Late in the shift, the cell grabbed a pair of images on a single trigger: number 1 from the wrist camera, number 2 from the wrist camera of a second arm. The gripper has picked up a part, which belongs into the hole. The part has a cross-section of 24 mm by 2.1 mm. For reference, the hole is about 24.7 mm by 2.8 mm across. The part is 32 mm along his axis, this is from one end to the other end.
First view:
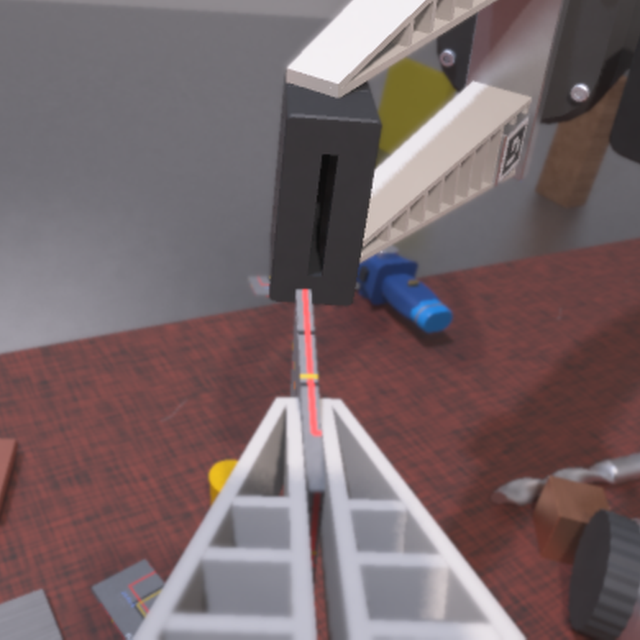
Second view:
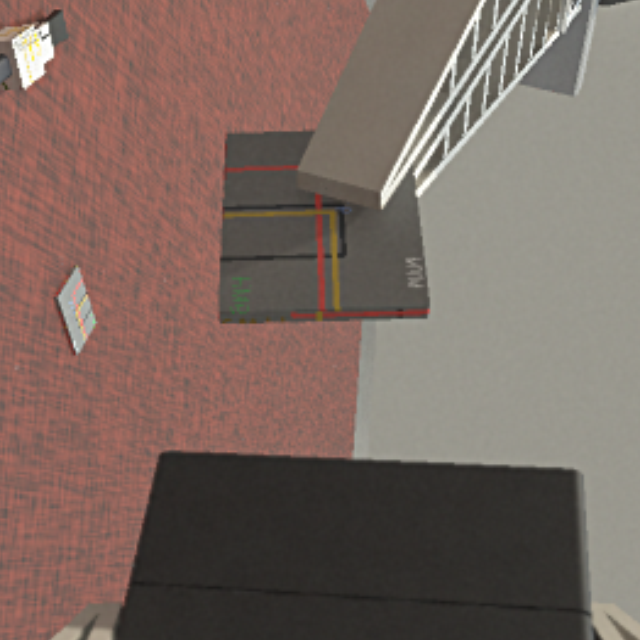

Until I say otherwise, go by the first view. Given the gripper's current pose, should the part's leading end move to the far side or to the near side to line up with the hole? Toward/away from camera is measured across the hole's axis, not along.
Near side
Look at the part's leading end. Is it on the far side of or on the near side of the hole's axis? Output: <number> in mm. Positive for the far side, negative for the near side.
6.4
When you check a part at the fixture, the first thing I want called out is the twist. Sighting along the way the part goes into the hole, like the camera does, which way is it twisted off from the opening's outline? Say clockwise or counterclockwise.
counterclockwise
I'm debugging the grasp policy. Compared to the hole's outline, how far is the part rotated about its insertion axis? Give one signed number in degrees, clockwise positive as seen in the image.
-3°
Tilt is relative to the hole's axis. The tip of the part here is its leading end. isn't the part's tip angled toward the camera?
yes
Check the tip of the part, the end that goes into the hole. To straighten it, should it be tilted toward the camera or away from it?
Away from it
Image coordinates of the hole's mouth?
(322, 218)
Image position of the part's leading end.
(299, 348)
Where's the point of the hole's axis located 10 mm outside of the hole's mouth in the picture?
(325, 247)
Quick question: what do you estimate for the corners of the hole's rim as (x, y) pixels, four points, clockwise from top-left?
(322, 154), (338, 155), (321, 276), (307, 275)
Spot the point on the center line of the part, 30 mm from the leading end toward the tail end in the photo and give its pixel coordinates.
(309, 534)
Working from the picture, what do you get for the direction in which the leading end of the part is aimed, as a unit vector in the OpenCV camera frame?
[0.00, -0.62, 0.78]
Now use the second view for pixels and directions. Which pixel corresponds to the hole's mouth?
(368, 505)
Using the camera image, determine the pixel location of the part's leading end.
(324, 316)
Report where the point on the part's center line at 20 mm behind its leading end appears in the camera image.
(319, 197)
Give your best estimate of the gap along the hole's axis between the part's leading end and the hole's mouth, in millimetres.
27.8 mm
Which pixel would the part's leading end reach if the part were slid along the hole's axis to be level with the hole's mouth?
(296, 524)
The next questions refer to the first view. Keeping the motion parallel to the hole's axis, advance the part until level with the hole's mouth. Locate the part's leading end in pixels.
(295, 251)
